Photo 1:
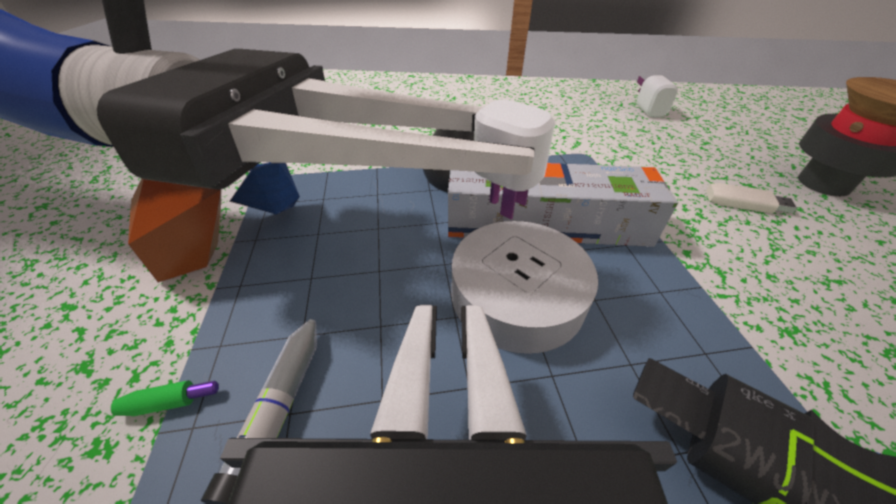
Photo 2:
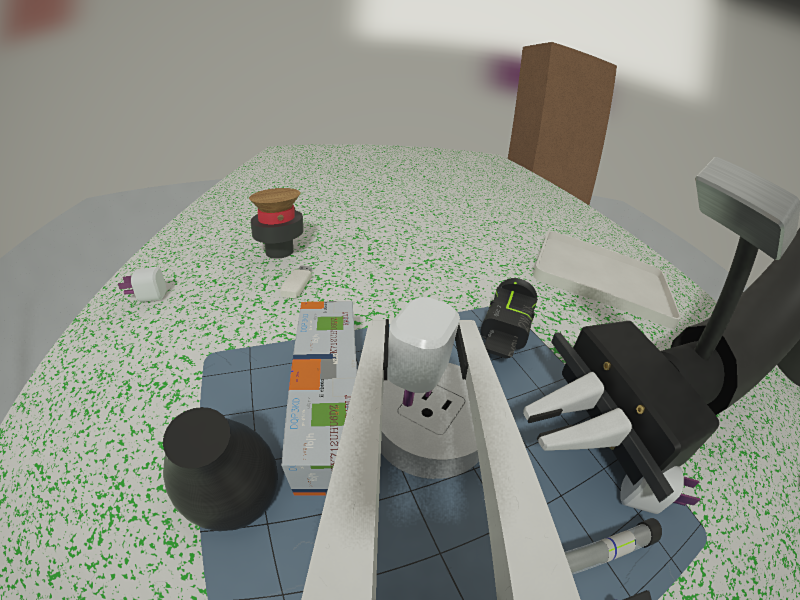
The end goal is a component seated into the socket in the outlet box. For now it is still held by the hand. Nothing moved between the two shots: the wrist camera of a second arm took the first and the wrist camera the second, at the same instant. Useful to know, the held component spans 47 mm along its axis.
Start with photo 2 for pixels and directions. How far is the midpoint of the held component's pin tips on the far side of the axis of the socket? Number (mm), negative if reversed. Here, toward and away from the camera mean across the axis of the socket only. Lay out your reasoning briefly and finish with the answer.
Photo 2: lower end at [412, 395], socket at [432, 405]
Photo 1: lower end at [504, 206], socket at [521, 262]
Let g be the gap along the axis, d the offset away from photo 2's camera, and s the offset to the right in photo 2
s ≈ -10.8 mm
In photo 2 it looks 3.1 mm out along the axis: 0.64 g + 0.77 d + 0.03 s = 3.1
In photo 1 it looks -13.9 mm across the axis (right is positive): 0.99 d - 0.1 s = -13.9
Solving: g = 23.6 mm, d = -15.1 mm
Answer: -15.1

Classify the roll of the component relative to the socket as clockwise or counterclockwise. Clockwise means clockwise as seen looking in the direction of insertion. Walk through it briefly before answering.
Across its lower end, its midline runs from [399, 389] to [426, 400]
Matched to the socket, that would run from [400, 388] to [425, 402]
So it's rolled about 7° counterclockwise
Answer: counterclockwise

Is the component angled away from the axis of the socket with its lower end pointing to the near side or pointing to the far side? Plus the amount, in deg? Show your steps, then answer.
If it were straight, the component would be seen about 41° from end-on
It's seen about 40° from end-on
Its top leans 41 - 40 = 1° to the near side, so its lower end points to the far side
Answer: far side, 1°
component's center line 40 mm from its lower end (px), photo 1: [513, 129]
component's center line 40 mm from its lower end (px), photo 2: [424, 330]
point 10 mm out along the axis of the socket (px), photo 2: [434, 394]
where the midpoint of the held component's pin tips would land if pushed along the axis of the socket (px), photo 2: [408, 423]
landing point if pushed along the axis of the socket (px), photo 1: [499, 241]

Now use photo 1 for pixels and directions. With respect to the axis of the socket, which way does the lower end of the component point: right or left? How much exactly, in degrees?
right, 1°

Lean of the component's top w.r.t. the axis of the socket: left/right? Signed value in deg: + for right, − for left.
-1
